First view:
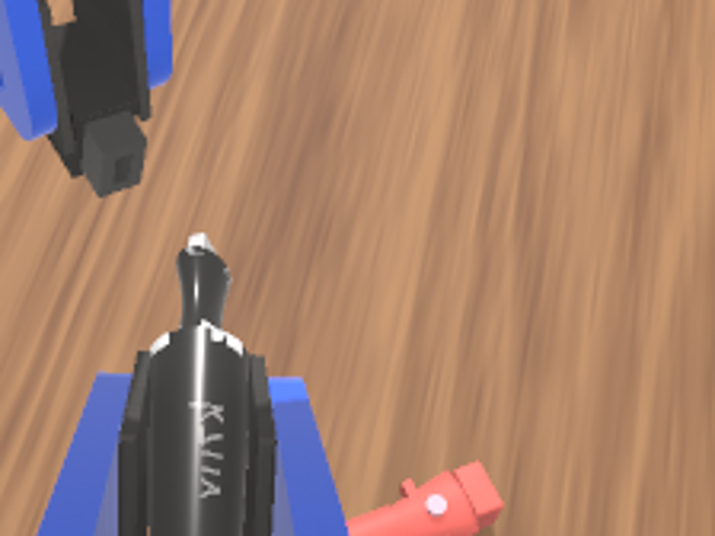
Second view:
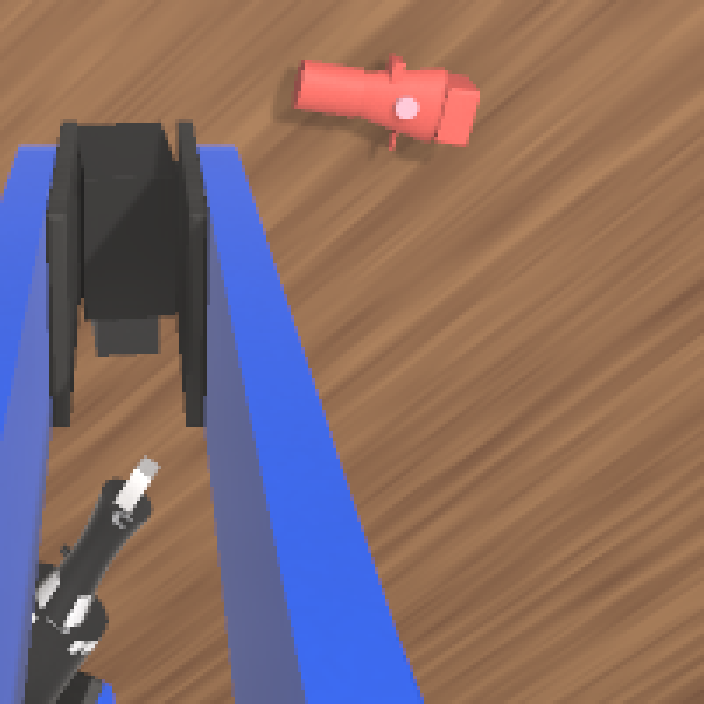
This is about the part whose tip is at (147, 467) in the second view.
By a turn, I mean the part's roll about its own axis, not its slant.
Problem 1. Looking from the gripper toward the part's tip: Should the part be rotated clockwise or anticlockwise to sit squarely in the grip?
clockwise
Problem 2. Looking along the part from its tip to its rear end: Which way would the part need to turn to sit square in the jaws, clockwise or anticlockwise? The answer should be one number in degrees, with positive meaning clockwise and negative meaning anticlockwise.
-22
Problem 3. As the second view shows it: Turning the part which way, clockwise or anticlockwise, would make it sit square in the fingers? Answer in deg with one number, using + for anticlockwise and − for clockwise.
22
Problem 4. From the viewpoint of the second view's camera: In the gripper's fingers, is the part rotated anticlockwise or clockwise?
clockwise
